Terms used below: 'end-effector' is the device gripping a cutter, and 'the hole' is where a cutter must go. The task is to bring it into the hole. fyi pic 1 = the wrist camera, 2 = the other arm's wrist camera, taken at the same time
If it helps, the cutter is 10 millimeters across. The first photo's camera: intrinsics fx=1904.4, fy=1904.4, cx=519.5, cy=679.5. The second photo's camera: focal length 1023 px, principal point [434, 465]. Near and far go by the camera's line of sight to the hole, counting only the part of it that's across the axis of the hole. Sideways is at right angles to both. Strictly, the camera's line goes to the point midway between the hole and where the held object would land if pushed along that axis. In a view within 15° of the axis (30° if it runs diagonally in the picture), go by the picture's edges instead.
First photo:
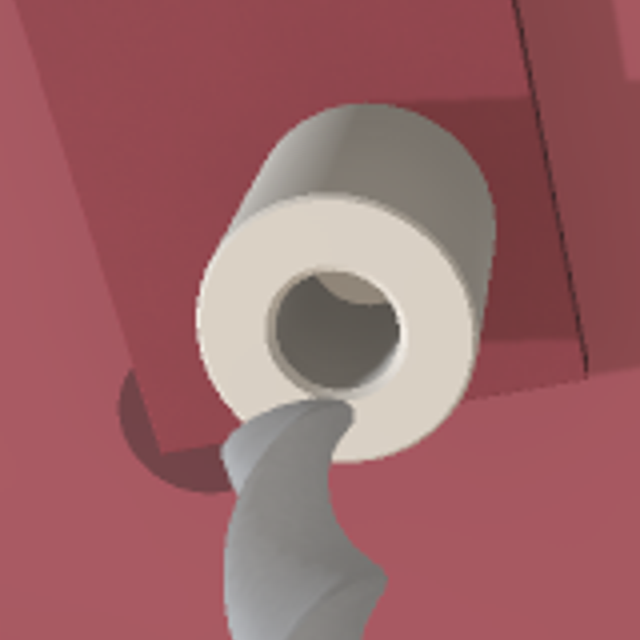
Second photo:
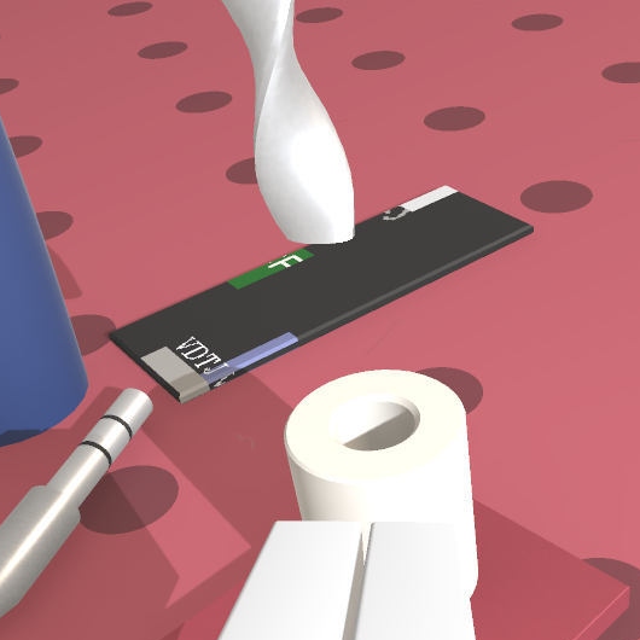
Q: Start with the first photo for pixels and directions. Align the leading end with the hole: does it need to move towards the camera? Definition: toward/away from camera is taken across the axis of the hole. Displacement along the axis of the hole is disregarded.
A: no

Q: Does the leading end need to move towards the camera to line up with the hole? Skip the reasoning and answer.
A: no

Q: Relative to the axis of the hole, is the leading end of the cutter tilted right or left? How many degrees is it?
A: 10.3 degrees left

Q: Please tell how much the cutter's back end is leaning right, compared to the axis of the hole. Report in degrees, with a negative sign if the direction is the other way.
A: 10.3
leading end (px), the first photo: [288, 434]
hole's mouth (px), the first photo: [336, 334]
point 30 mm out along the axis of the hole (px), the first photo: [284, 488]
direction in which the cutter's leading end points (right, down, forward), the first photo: [-0.15, -0.52, 0.84]
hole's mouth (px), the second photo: [374, 421]
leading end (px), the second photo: [319, 236]
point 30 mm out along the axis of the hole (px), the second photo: [341, 208]
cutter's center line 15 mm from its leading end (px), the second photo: [284, 98]
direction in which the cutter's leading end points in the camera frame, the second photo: [0.19, 0.84, 0.51]
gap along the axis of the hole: 27.7 mm
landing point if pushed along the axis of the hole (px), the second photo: [353, 430]
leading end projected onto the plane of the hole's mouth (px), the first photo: [336, 298]

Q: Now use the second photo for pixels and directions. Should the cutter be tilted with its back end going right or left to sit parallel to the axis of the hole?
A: right

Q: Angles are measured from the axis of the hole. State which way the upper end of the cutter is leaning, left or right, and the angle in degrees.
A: Left, 4.6 degrees
